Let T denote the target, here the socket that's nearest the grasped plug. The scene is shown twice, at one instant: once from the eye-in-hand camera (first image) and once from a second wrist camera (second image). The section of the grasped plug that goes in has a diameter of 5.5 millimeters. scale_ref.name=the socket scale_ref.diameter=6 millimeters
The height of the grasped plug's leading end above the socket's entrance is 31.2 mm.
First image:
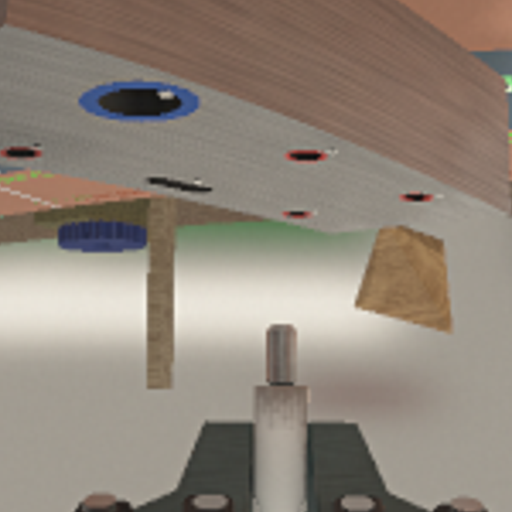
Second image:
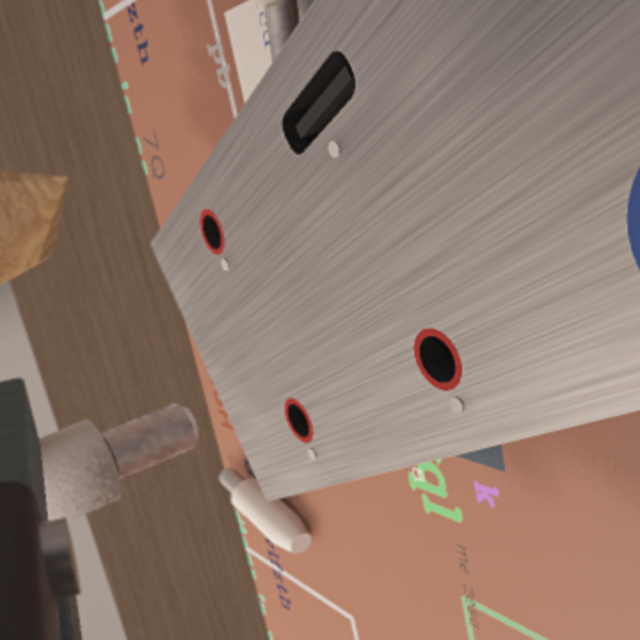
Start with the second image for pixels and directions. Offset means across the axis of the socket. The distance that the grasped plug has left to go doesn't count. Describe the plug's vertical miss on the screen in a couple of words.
Too far up
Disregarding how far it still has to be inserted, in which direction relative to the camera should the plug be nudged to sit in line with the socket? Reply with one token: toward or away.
away
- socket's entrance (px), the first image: (305, 156)
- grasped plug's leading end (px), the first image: (282, 325)
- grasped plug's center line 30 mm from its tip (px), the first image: (280, 490)
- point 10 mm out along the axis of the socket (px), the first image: (305, 208)
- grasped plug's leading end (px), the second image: (189, 423)
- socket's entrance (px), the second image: (437, 359)
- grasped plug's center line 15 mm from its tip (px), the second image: (68, 473)
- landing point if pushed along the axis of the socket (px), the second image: (427, 324)
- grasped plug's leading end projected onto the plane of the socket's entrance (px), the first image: (284, 158)
